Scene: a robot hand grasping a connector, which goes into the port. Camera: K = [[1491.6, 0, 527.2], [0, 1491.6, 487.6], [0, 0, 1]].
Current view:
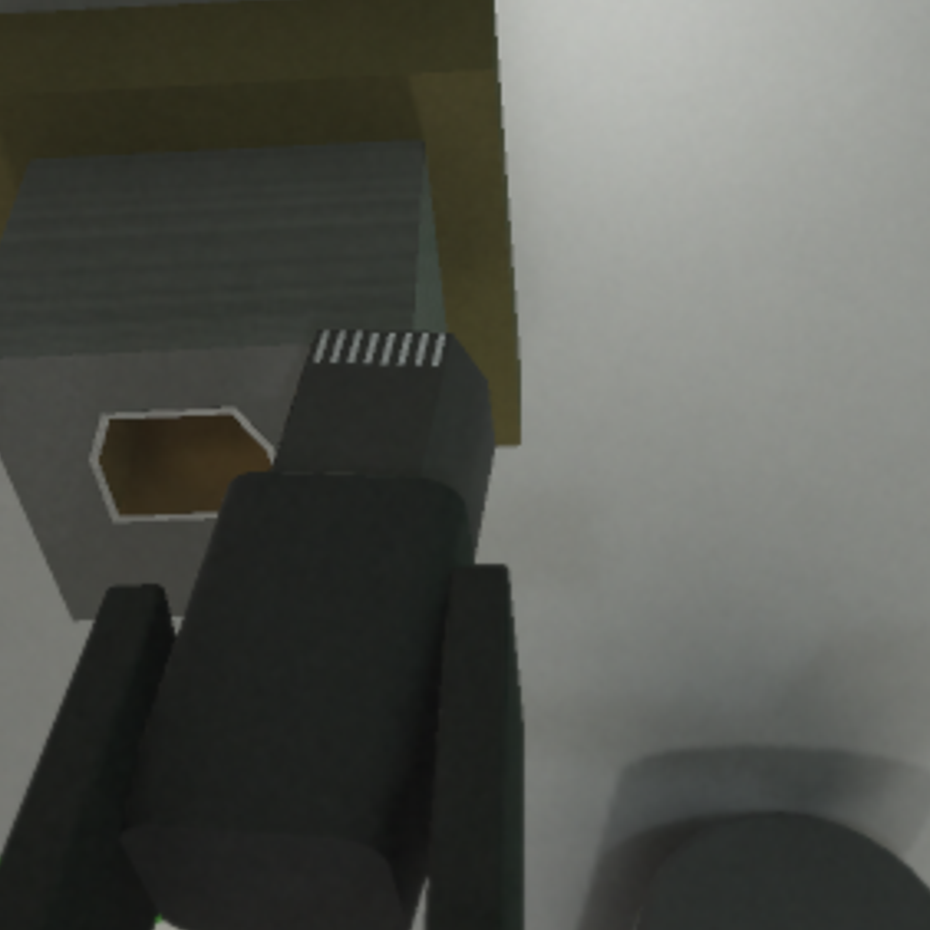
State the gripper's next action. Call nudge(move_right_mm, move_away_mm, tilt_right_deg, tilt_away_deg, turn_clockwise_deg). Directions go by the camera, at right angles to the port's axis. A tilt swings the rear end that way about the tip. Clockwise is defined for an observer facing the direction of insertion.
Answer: nudge(-16.7, 21.4, 7, -2, 1)
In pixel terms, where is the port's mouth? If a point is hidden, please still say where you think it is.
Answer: (186, 466)
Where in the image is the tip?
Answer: (396, 387)
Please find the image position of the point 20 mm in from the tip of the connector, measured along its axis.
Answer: (346, 580)
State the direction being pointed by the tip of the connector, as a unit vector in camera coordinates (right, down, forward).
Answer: [0.12, -0.74, 0.67]
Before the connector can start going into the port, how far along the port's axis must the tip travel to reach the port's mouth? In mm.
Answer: 8.2 mm
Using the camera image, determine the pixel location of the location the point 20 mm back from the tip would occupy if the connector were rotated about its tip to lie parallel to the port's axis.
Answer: (383, 580)
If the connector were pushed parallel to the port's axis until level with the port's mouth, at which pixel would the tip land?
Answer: (400, 320)
